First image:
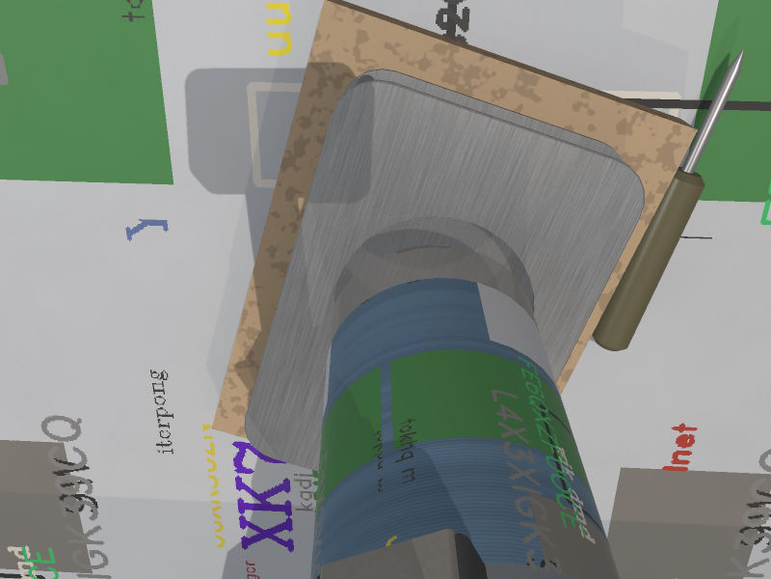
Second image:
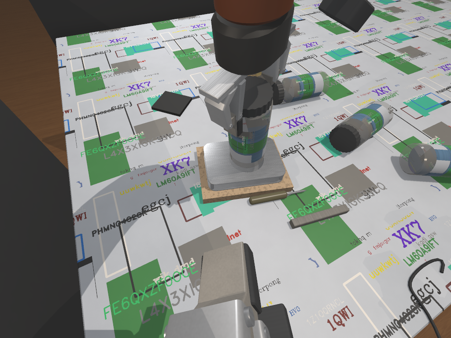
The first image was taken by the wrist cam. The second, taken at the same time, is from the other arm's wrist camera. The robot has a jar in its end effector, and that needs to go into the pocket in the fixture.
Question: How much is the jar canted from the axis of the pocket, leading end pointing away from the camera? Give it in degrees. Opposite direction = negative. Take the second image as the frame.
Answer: 9

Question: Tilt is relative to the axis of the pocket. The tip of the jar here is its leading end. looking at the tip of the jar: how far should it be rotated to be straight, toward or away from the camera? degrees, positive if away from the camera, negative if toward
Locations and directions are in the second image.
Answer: -9°

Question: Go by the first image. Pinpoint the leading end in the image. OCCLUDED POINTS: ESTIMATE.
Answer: (430, 327)

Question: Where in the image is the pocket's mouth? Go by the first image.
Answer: (433, 310)

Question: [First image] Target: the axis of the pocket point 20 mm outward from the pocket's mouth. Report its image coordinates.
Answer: (434, 347)

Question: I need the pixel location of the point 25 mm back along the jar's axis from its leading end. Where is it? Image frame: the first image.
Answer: (438, 392)

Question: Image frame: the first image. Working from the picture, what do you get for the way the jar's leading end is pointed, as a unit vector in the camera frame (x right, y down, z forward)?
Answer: [-0.02, -0.56, 0.83]

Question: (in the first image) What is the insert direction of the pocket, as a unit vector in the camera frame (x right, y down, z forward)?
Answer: [0.05, -0.42, 0.90]

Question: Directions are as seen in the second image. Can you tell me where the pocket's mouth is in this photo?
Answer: (246, 158)

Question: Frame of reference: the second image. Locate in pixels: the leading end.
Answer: (247, 153)

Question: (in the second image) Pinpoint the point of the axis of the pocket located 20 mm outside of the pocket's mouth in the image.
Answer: (247, 149)

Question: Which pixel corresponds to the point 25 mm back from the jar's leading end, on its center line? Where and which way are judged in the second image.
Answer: (247, 144)

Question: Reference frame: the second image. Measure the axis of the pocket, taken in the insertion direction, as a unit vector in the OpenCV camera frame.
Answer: [-0.02, 0.59, 0.81]

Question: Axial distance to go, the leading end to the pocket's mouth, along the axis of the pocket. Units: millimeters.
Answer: 10.1 mm

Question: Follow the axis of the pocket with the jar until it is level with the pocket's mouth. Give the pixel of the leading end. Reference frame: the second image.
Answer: (246, 157)

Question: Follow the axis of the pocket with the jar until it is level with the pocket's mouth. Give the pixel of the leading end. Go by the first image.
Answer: (430, 309)

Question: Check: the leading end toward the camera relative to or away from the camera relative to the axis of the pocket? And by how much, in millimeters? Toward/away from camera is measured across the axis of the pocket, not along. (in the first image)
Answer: Toward, 0.3 mm

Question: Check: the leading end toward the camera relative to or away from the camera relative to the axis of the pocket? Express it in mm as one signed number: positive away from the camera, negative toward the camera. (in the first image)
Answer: -0.3
